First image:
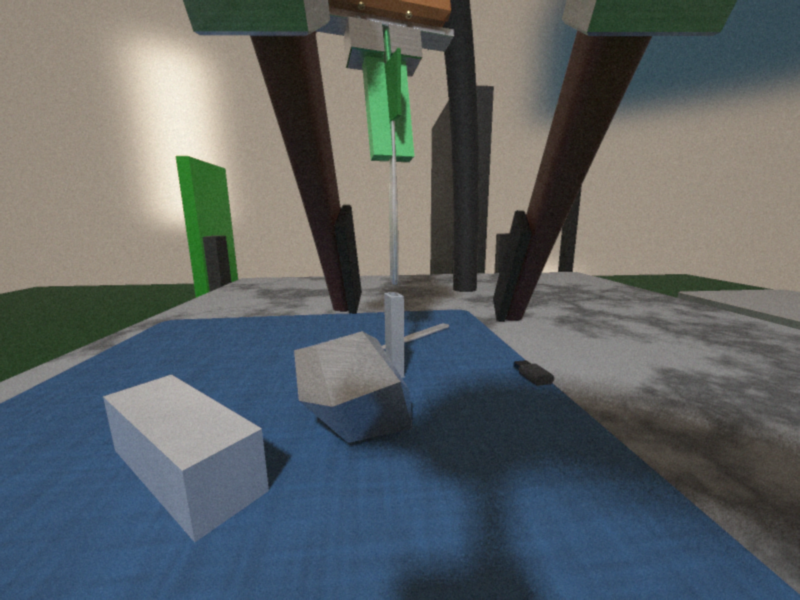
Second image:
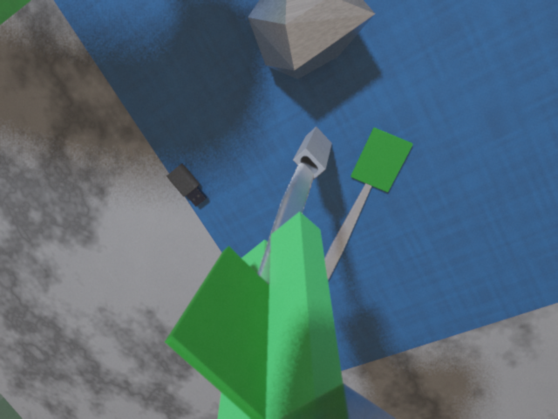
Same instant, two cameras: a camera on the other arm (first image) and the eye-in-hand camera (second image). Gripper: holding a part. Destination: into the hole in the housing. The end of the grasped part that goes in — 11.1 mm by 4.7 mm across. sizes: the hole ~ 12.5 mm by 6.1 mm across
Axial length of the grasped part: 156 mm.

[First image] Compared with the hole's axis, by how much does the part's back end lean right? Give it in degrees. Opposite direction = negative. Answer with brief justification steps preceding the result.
Leading end at (394, 283)
50 mm back along its center line: (393, 218)
If it were straight, that would be at (393, 218)
The difference has a component of 0.0 px right
At about 1.33 px/mm, that's 0.0 / 1.33 = 0.0 mm
Its back end leans asin(0.0 / 50) = 0° that way
Final answer: 0
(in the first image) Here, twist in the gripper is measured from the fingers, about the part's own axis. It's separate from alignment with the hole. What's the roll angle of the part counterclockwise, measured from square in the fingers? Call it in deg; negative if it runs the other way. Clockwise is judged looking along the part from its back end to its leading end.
1
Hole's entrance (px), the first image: (393, 294)
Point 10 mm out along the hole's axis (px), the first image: (393, 281)
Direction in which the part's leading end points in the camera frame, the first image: [0.01, 0.97, 0.23]
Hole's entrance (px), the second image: (309, 164)
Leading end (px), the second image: (306, 169)
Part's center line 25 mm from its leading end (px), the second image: (301, 183)
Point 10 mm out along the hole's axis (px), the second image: (307, 169)
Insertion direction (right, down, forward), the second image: [0.17, -0.36, 0.92]
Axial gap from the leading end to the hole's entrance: 8.6 mm
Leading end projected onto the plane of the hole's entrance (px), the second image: (308, 165)
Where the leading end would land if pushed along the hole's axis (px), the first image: (394, 294)
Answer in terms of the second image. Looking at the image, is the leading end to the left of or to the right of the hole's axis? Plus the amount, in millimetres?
0.3 mm left
